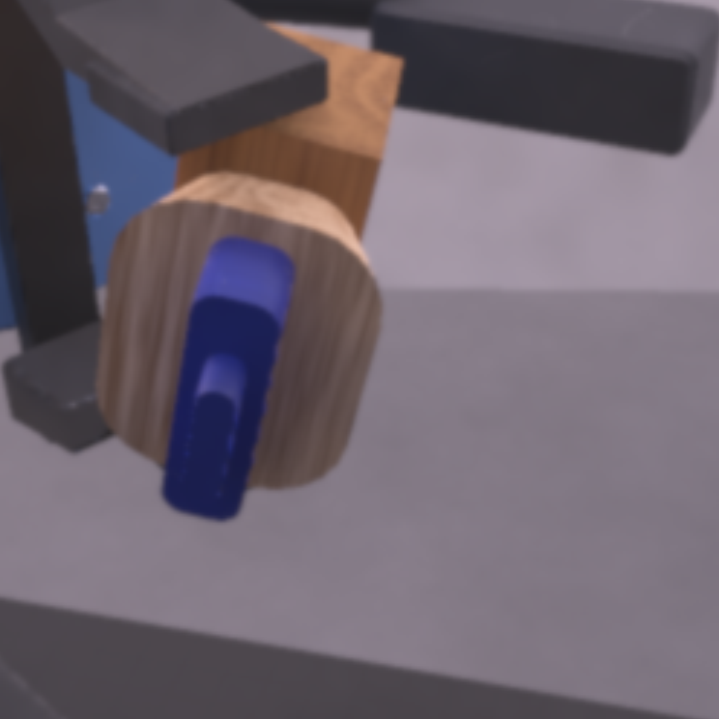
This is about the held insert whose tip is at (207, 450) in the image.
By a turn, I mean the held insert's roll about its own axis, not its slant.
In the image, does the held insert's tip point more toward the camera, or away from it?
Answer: Toward

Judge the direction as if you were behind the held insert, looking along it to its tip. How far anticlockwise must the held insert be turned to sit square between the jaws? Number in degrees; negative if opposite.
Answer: -13

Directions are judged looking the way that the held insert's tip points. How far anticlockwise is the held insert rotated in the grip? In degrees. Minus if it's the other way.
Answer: 13
